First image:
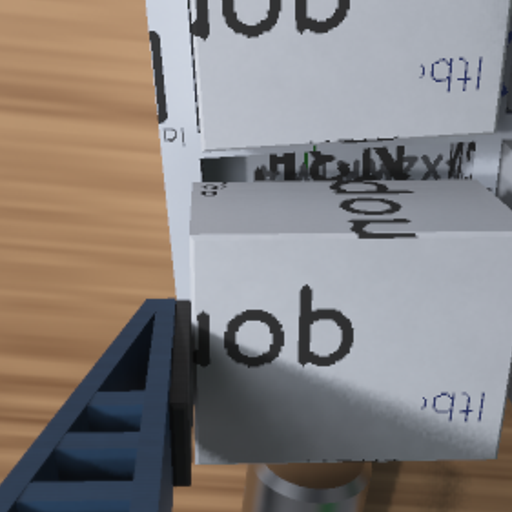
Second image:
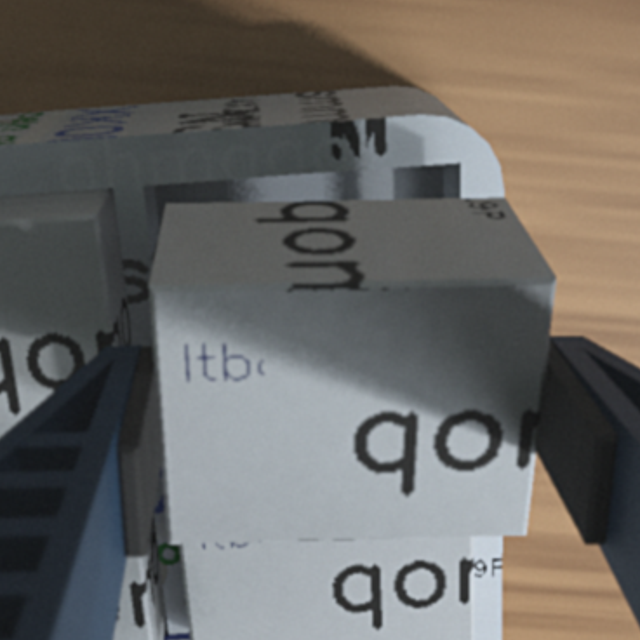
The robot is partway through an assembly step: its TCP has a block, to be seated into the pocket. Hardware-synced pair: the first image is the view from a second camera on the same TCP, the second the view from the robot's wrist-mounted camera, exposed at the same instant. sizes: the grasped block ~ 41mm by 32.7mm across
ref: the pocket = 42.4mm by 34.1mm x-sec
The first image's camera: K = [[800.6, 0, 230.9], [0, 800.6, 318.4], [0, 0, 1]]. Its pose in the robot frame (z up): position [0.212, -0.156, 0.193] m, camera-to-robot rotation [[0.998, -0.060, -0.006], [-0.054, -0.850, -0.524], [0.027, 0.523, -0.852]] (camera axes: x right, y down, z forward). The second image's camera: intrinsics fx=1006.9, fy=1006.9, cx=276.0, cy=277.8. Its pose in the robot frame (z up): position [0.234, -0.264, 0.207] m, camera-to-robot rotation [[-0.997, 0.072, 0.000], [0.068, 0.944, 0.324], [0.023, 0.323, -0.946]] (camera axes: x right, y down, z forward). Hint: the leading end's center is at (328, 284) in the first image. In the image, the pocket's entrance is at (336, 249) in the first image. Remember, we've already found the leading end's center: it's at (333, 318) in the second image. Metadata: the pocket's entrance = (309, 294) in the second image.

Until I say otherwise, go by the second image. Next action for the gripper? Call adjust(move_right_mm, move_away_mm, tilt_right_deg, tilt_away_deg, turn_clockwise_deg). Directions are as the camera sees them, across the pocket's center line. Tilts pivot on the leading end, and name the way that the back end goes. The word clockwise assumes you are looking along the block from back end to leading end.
adjust(-2.6, 0.1, 1, -6, -3)
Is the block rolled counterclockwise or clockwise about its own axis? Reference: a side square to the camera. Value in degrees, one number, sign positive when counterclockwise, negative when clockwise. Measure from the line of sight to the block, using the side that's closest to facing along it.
-9
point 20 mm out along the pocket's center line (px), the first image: (355, 312)
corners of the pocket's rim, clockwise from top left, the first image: (199, 158), (476, 141), (455, 329), (214, 343)
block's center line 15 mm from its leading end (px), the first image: (344, 326)
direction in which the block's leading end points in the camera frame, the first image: [-0.03, -0.42, 0.90]
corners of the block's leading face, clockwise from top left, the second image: (171, 206), (499, 200), (479, 419), (184, 425)
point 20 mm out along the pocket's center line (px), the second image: (318, 350)
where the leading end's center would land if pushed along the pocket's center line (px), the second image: (327, 290)
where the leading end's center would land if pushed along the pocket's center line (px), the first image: (320, 252)
